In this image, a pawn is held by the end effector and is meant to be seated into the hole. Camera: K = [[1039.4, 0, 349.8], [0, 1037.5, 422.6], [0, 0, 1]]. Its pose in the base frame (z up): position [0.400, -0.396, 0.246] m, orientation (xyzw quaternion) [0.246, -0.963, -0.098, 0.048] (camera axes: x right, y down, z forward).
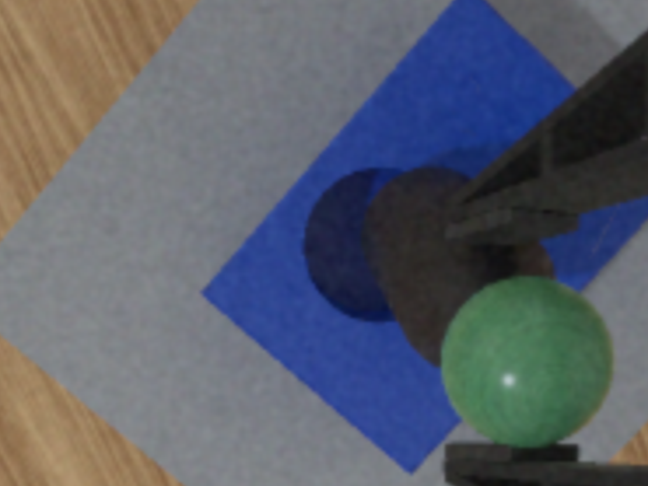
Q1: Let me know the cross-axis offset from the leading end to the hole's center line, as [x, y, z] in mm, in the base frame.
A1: [6.0, 6.4, 0.0]

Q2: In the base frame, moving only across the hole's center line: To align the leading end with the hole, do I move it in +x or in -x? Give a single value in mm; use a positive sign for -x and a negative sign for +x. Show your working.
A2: Move right ≈ -8.3 mm, along [-0.87, -0.48, 0.00]
Move down in the image ≈ 2.7 mm, along [-0.48, 0.87, 0.00]
x: -8.3 × -0.87 + 2.7 × -0.48 = 5.9 mm
Answer: -5.9

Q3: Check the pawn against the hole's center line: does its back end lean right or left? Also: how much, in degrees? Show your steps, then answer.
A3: Leading end at (427, 233)
50 mm back along its center line: (500, 327)
If it were straight, that would be at (469, 245)
The difference has a component of 35.3 px right
At about 7.0 px/mm, that's 35.3 / 7.0 = 5.0 mm
Its back end leans asin(5.0 / 50) = 6° that way, so its leading end points left
Answer: 6° right

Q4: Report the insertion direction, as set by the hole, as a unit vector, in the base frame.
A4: [0.00, 0.00, -1.00]

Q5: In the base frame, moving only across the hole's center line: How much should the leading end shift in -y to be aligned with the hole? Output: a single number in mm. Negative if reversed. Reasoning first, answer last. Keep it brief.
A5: Move right ≈ -8.3 mm, along [-0.87, -0.48, 0.00]
Move down in the image ≈ 2.7 mm, along [-0.48, 0.87, 0.00]
y: -8.3 × -0.48 + 2.7 × 0.87 = 6.3 mm
Answer: -6.3

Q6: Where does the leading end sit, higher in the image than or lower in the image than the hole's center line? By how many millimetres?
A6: 2.7 mm higher

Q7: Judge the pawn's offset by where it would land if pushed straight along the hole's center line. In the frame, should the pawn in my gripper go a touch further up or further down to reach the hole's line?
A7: down

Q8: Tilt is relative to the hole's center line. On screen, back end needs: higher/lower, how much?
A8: Higher, 14°

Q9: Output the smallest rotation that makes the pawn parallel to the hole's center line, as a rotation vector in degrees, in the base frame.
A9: [9, 12, 0]

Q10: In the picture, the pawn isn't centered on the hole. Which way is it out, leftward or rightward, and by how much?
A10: Rightward, 8.3 mm

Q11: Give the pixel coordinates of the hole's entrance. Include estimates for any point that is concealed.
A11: (380, 246)

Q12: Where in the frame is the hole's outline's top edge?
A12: (380, 167)

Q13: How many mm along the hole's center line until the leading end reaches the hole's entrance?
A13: Hard to tell from nearly end-on: roughly 0 to 21 mm. A side view would settle it.

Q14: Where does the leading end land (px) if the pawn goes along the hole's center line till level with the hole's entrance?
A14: (423, 232)

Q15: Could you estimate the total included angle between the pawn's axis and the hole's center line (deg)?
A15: 15
